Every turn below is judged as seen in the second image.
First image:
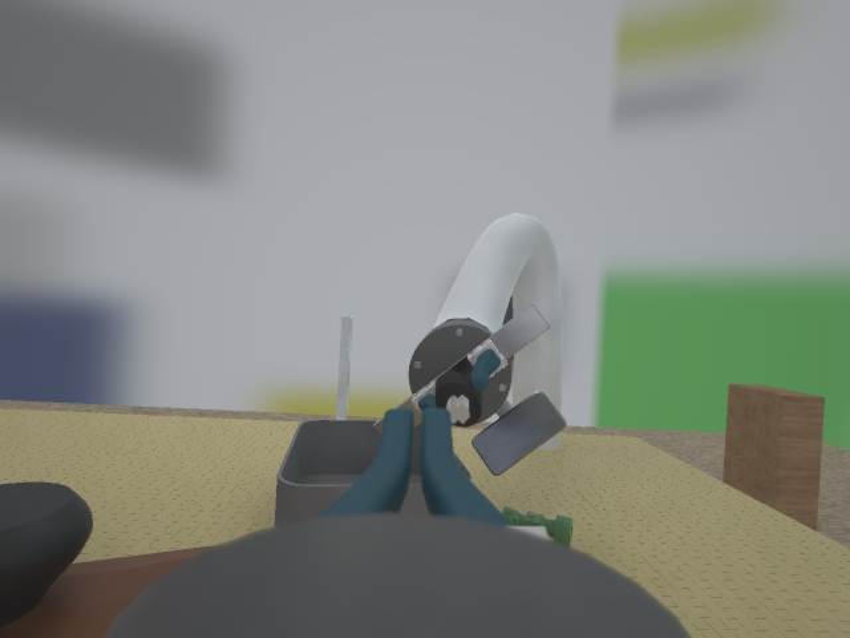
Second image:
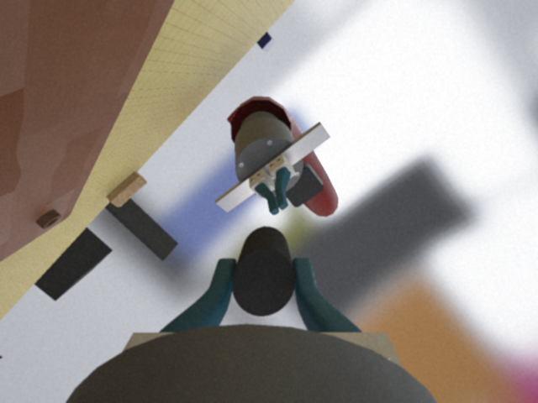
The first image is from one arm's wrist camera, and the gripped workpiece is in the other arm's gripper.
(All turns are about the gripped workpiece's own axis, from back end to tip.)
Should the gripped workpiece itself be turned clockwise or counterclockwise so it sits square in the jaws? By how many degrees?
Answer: 10 degrees counterclockwise
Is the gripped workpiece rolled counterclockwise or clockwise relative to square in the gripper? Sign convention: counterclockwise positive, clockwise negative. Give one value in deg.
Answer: -10
